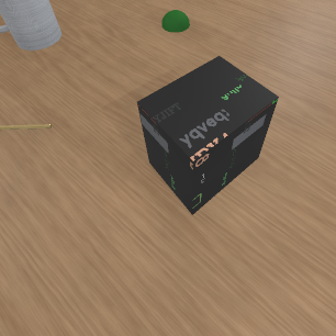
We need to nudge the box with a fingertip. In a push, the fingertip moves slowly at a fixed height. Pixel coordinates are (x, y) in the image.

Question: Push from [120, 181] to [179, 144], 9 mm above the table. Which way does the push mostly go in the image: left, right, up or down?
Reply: right

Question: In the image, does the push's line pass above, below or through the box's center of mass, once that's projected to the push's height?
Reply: Above it

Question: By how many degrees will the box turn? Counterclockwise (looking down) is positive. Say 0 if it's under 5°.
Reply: -23
